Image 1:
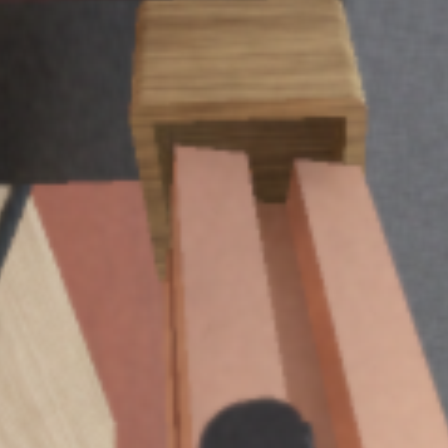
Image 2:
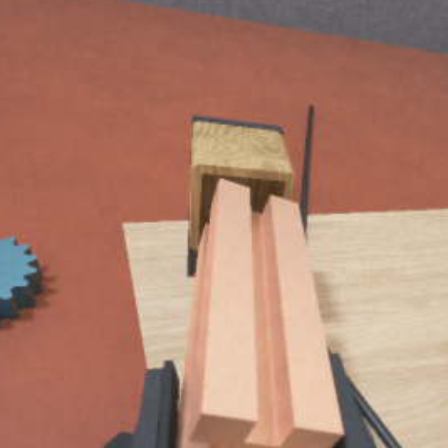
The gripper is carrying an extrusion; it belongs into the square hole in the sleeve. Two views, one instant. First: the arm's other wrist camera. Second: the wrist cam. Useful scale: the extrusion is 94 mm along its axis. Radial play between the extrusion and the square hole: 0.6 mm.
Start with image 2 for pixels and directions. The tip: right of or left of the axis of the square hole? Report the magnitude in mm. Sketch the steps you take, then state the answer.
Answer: Tip at [246, 225], square hole at [240, 213]
Gap along the axis ≈ 7.5 mm
Pushed straight in, it lands at [245, 214]
Its miss has a component of 4.9 px right
Scale that way ≈ 2.53 px/mm
Offset = 4.9 / 2.53 = 1.9 mm
Final answer: Right, 1.9 mm
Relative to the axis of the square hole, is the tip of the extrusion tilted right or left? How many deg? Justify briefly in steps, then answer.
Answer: Tip at [246, 225]
50 mm back along its center line: [248, 317]
If it were straight, that would be at [261, 323]
The difference has a component of 12.0 px left
At about 3.34 px/mm, that's 12.0 / 3.34 = 3.6 mm
Its tail end leans asin(3.6 / 50) = 4° that way, so its tip points right
Final answer: Right, 4°
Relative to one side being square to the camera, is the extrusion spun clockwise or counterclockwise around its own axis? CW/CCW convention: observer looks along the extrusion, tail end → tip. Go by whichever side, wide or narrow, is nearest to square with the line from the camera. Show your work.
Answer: Across its tip, its midline runs from [208, 214] to [283, 236]
Square to the camera, that would run from [207, 226] to [285, 225]
So it's rolled about 19° clockwise
Final answer: Clockwise
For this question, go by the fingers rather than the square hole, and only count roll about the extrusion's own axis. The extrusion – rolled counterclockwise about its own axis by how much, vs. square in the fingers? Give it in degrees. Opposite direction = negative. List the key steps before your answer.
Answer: Across its tip, its midline runs from [208, 214] to [283, 236]
Square in the fingers, that would run from [207, 226] to [285, 224]
So it's rolled about 21° clockwise
Final answer: -21
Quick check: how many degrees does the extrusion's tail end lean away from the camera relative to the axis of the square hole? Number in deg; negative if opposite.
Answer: -4
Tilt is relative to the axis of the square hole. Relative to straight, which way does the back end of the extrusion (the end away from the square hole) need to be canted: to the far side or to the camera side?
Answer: Far side
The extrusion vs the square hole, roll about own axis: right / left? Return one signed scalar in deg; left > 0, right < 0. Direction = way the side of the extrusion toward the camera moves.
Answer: -11
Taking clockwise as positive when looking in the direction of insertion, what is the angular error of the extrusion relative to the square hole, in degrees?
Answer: 11°
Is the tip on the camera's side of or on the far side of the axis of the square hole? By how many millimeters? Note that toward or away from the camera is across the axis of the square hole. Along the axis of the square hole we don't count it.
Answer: Far side, 0.5 mm
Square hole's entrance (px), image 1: [255, 200]
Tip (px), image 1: [257, 236]
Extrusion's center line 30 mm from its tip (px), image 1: [276, 347]
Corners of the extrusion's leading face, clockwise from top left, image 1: [175, 145], [360, 166], [326, 311], [162, 300]
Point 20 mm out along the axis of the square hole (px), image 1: [261, 274]
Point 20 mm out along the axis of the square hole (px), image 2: [244, 245]
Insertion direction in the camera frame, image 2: [-0.13, -0.74, 0.66]
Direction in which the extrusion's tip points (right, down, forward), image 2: [-0.06, -0.71, 0.71]
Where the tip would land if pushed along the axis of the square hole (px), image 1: [255, 209]
